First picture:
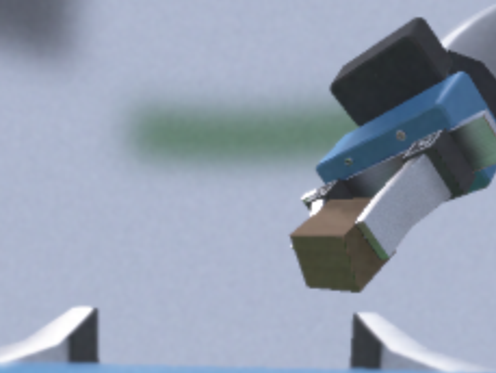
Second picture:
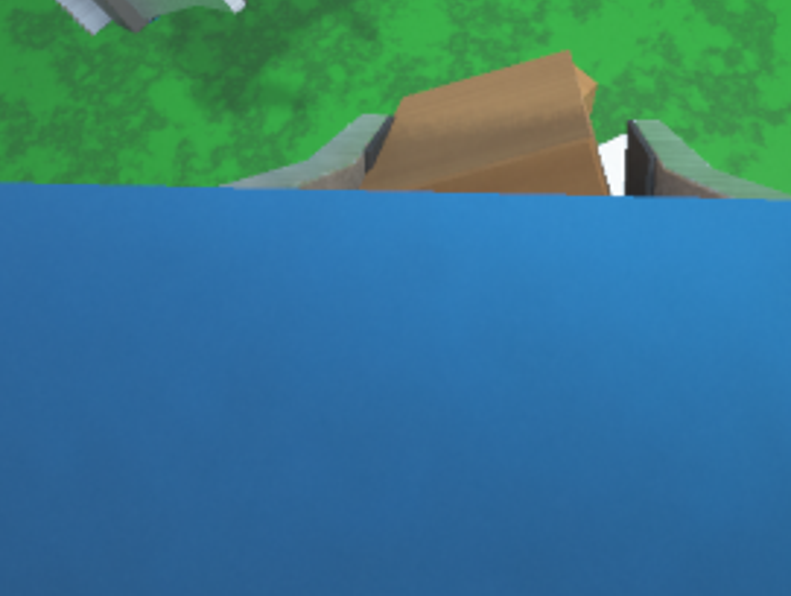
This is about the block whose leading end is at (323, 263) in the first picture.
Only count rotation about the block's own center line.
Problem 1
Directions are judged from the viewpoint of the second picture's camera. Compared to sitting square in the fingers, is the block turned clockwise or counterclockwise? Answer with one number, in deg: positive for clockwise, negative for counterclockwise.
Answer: -18
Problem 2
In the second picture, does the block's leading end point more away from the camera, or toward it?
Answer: away
